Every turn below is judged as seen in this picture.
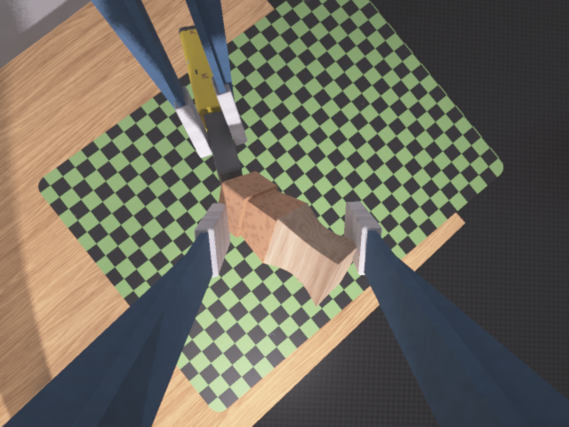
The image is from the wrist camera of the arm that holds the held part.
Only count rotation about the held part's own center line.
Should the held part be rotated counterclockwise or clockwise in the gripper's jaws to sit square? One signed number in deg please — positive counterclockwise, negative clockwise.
23
